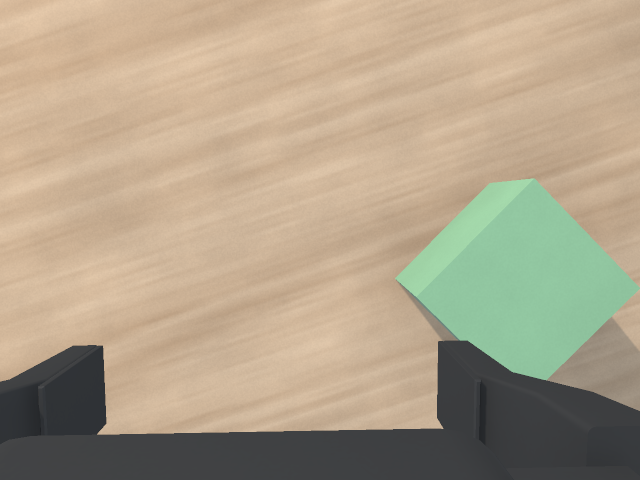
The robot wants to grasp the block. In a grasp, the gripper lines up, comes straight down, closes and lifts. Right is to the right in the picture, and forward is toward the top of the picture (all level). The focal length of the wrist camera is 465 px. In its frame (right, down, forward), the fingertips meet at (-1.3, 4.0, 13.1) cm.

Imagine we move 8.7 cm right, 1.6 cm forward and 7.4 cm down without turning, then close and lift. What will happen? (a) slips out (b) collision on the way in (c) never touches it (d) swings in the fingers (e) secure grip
e

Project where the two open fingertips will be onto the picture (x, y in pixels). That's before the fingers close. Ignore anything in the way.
(377, 281) and (585, 279)

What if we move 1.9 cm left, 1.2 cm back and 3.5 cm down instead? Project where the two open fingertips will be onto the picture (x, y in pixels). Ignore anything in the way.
(94, 380) and (356, 376)
